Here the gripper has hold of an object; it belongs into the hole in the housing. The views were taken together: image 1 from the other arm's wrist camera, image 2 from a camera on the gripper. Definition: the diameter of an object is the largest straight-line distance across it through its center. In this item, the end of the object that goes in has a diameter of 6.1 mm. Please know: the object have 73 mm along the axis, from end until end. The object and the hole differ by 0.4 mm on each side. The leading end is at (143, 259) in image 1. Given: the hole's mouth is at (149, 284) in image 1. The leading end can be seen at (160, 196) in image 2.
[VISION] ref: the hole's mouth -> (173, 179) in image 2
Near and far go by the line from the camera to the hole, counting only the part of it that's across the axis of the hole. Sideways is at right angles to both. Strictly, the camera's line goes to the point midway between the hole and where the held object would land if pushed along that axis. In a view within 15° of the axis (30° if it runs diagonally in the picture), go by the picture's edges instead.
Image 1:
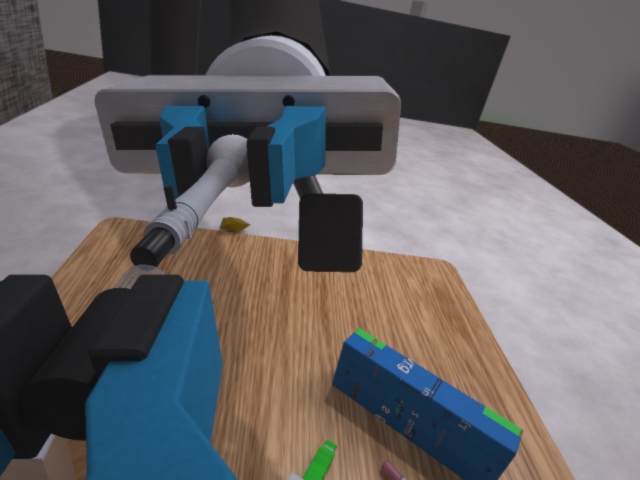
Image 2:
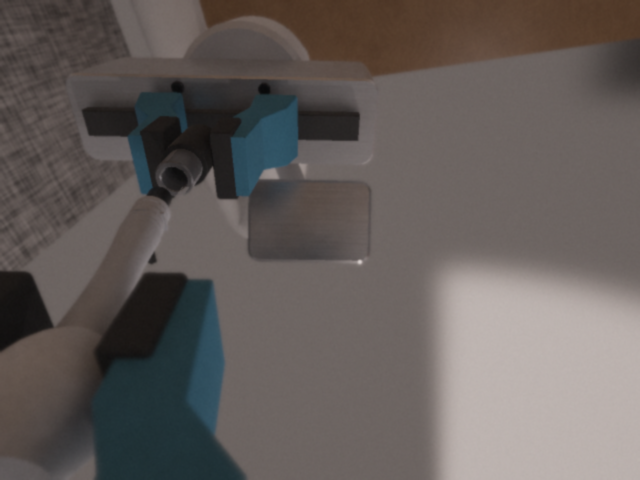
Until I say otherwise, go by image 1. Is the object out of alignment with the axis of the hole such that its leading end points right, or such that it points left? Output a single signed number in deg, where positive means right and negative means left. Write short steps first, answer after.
Leading end at (143, 259)
50 mm back along its center line: (220, 174)
If it were straight, that would be at (203, 173)
The difference has a component of 15.3 px right
At about 3.3 px/mm, that's 15.3 / 3.3 = 4.6 mm
Its back end leans asin(4.6 / 50) = 5° that way, so its leading end points left
Answer: -5
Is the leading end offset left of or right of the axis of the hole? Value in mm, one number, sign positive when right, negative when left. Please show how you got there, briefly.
Leading end at (143, 259), hole at (149, 284)
Gap along the axis ≈ 5.1 mm
Pushed straight in, it lands at (133, 273)
Its miss has a component of 19.2 px left
Scale that way ≈ 5.24 px/mm
Offset = 19.2 / 5.24 = 3.7 mm
Answer: -3.7
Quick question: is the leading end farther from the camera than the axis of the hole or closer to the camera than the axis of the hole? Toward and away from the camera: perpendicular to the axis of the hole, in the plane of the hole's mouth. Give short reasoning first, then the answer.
Image 1: leading end at (143, 259), hole at (149, 284)
Image 2: leading end at (160, 196), hole at (173, 179)
Let g be the gap along the axis, d the offset away from image 1's camera, and s the offset to the right in image 1
s ≈ -3.7 mm
In image 1 it looks 4.1 mm out along the axis: 0.67 g - 0.74 d - 0.02 s = 4.1
In image 2 it looks 0.0 mm across the axis (right is positive): -0.98 d + 0.19 s = 0.0
Solving: g = 5.2 mm, d = -0.7 mm
Answer: Closer
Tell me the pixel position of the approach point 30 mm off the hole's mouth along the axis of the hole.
(190, 217)
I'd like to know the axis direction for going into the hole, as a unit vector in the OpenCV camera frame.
[0.00, 0.50, -0.86]
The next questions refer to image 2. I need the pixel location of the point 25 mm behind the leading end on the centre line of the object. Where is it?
(132, 247)
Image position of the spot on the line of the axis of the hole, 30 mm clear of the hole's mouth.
(127, 236)
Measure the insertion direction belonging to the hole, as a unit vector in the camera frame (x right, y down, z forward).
[0.01, -0.53, 0.85]
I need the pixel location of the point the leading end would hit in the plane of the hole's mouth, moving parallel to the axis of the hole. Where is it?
(166, 188)
